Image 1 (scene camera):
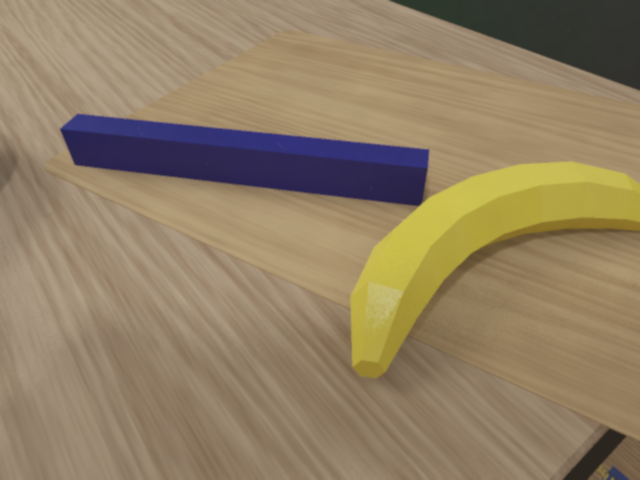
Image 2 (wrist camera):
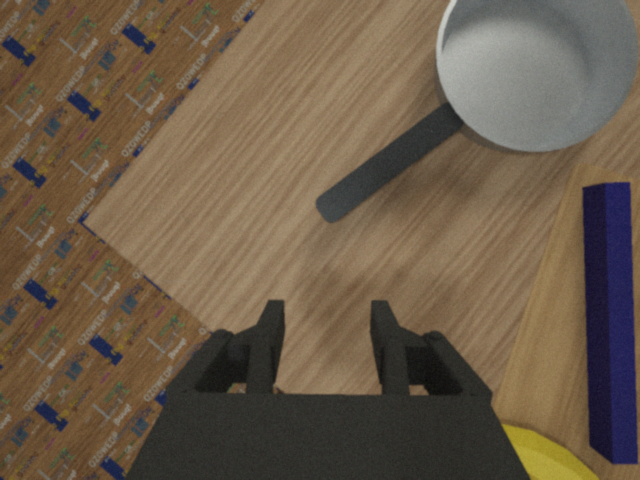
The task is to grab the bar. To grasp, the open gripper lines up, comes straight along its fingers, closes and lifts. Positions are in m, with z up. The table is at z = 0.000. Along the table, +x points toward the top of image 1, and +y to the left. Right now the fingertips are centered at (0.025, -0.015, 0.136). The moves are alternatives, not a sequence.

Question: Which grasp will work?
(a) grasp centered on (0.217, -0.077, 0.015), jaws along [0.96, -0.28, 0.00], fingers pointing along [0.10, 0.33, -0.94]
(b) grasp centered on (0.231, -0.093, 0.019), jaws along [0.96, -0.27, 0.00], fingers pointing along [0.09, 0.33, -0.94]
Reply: (b)

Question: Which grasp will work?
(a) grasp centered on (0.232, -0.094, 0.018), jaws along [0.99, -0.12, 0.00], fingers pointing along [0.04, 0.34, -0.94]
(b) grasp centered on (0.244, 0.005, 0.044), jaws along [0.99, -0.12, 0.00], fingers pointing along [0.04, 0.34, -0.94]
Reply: (a)

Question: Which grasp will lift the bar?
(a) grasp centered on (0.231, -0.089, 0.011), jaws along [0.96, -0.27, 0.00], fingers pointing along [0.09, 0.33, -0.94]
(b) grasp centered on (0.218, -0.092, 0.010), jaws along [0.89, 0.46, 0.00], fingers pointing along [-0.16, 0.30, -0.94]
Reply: (a)

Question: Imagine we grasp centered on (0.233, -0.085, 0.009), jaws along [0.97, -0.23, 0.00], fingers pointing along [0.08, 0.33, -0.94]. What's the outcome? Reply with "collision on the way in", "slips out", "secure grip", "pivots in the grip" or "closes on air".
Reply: secure grip

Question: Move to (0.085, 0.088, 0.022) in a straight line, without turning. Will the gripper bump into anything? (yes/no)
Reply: yes

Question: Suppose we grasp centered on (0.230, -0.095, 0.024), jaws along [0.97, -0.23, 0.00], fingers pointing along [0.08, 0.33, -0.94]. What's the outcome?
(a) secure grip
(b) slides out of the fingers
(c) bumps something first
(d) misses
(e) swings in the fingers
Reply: a
